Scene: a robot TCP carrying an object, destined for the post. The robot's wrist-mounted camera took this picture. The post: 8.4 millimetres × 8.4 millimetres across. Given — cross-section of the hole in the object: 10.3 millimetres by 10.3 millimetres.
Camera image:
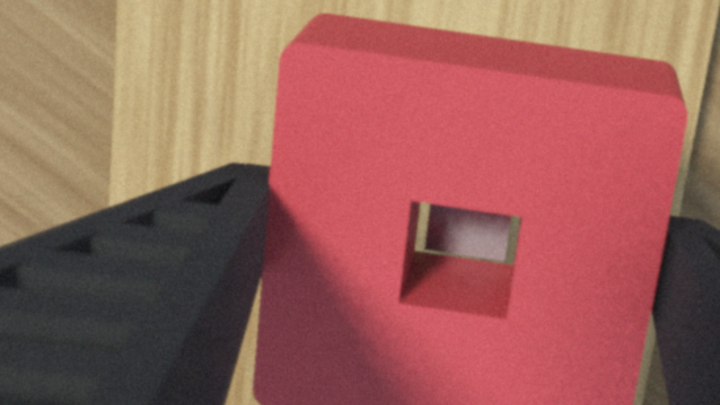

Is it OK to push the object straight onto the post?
No. Move the object 1 mm away from the viewer. Then slide it straight on.
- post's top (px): [469, 217]
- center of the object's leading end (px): [470, 211]
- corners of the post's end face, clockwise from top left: [433, 173], [515, 184], [504, 261], [424, 249]
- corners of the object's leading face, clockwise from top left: [309, 9], [680, 62], [618, 396], [279, 345]
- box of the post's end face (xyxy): [424, 173, 515, 261]
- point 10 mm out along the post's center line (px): [461, 252]
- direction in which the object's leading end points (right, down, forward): [0.08, -0.35, 0.93]
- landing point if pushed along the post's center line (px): [470, 210]
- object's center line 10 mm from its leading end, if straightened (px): [462, 245]
